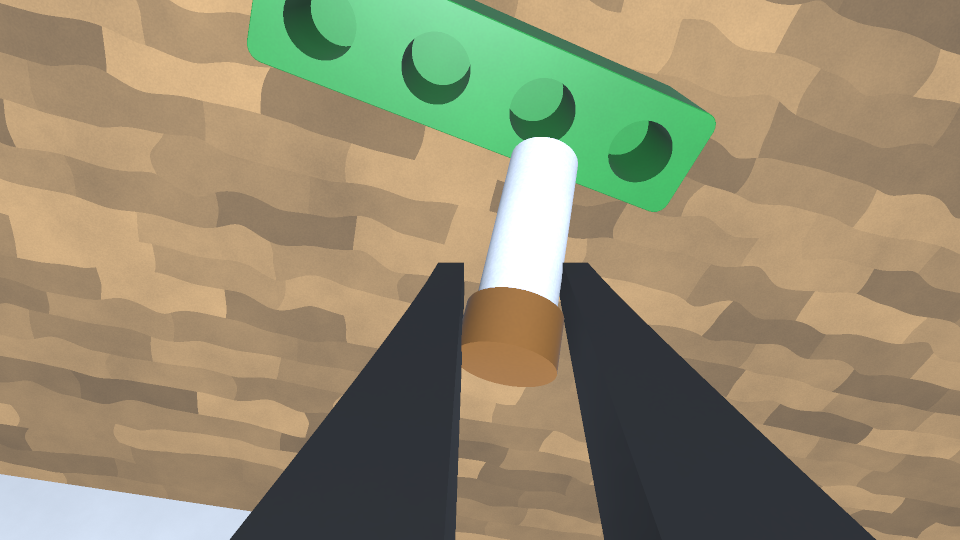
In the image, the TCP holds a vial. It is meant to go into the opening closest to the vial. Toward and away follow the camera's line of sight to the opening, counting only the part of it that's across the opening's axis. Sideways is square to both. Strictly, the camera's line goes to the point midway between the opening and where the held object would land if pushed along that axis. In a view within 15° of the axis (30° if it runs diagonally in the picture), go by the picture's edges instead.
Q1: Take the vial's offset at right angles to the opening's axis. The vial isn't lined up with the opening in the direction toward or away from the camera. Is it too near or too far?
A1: Too far

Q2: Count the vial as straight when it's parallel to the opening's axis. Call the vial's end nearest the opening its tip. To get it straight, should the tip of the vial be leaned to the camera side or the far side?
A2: Lean it 19° to the far side.

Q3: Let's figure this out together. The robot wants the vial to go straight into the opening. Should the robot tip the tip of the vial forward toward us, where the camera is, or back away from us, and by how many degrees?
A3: Back away from us, 19 degrees.

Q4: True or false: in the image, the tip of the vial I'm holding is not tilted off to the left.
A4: True

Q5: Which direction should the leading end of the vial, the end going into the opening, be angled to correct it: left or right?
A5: left

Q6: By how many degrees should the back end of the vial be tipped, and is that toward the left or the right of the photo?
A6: 20°, toward the right.

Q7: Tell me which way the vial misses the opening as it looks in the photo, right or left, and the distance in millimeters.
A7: Left, 4 millimeters

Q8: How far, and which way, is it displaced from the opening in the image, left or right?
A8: 4 mm left
